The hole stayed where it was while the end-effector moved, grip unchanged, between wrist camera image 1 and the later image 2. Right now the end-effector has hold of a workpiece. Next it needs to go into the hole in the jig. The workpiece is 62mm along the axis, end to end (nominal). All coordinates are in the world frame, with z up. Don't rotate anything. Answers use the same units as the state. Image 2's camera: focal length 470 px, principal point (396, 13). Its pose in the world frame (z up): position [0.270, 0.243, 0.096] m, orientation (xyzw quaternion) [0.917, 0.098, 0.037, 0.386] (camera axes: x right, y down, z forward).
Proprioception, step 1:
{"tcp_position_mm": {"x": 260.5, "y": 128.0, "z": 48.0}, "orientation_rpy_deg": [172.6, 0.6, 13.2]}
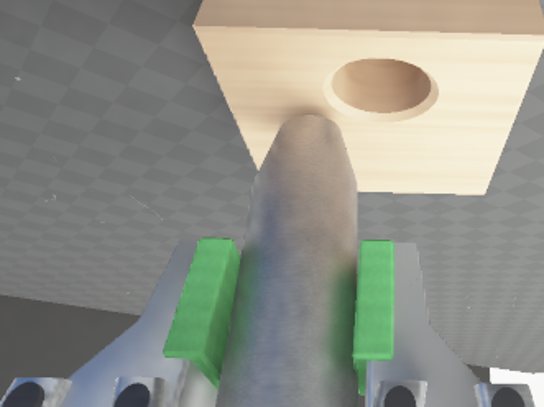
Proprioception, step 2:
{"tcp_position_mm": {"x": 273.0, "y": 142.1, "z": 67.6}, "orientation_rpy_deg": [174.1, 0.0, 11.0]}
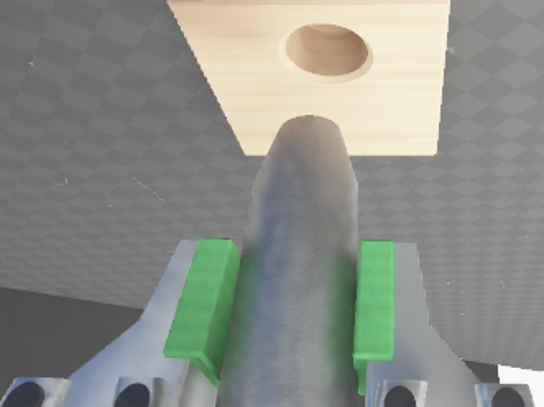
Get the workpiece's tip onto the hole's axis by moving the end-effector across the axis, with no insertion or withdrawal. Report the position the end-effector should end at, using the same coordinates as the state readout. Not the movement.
{"x": 274.1, "y": 142.2, "z": 67.6}
